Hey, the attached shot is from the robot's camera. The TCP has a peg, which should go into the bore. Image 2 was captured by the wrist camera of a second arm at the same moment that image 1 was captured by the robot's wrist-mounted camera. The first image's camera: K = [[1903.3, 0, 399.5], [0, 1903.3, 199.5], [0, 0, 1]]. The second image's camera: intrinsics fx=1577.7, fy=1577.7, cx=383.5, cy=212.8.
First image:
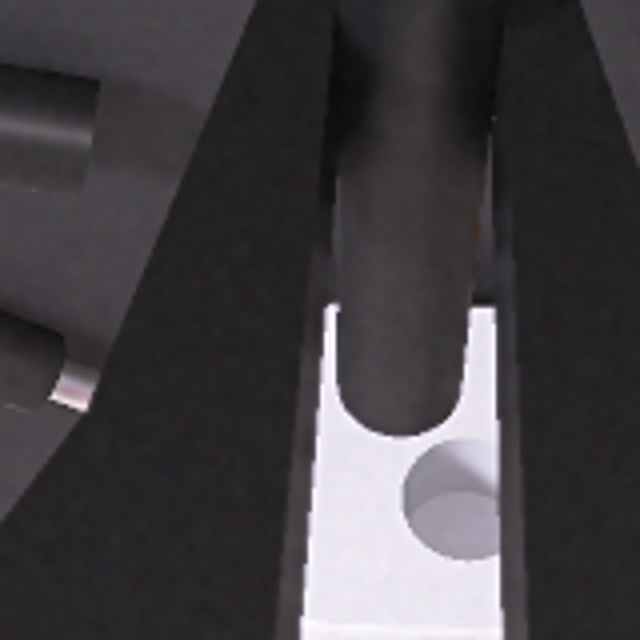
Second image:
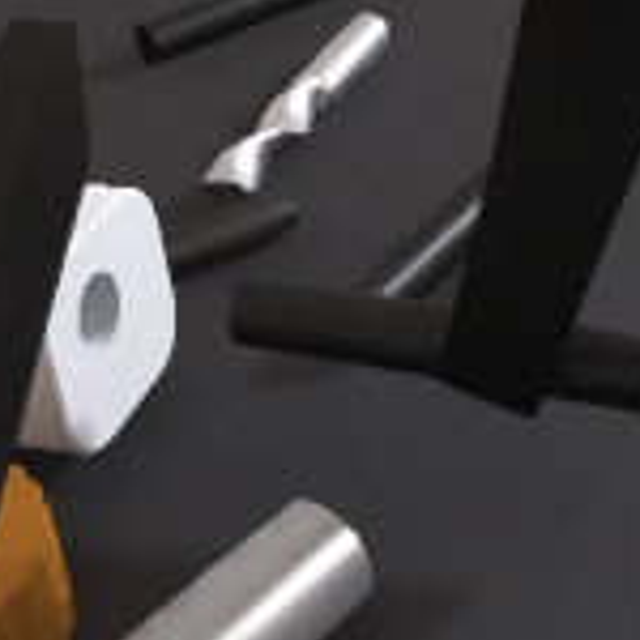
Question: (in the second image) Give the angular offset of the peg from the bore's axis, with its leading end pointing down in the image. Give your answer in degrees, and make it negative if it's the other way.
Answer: -3

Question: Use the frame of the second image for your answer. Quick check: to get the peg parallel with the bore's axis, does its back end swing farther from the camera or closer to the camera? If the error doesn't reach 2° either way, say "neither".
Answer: neither

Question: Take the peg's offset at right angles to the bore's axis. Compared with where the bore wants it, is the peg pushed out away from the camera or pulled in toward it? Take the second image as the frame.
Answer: Pushed out

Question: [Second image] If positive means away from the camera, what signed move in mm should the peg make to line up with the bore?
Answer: -7.1 mm
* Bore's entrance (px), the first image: [467, 498]
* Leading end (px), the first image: [399, 381]
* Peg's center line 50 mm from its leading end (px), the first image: [419, 49]
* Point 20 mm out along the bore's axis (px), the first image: [475, 417]
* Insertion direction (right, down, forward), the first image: [-0.01, 0.53, 0.85]
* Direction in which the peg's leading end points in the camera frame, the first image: [-0.03, 0.58, 0.82]
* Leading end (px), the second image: [244, 309]
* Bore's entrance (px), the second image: [99, 312]
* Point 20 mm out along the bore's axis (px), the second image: [204, 322]
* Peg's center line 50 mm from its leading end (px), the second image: [527, 355]
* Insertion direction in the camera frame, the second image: [-0.94, -0.07, 0.33]
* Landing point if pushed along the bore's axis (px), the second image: [121, 297]
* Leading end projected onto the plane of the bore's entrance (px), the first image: [397, 480]

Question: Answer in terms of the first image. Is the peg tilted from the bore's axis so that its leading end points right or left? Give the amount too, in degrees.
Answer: Left, 1°
